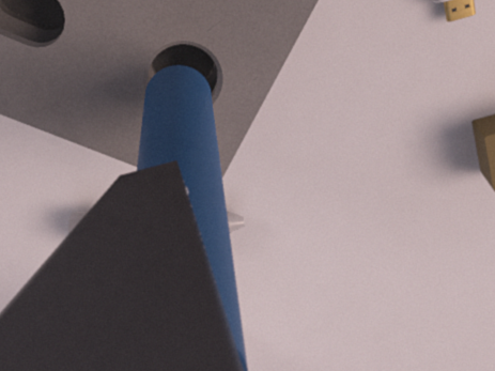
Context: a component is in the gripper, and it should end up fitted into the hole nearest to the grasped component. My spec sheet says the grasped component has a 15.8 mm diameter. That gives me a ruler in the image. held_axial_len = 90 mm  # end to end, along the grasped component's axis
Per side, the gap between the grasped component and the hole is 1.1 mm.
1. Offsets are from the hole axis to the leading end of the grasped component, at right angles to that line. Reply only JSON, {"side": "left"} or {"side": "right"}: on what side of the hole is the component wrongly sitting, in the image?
{"side": "left"}

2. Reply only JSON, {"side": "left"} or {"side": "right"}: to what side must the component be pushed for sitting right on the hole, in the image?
{"side": "right"}

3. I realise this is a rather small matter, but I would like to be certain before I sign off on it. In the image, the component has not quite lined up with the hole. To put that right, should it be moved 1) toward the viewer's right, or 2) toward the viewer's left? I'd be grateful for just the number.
1
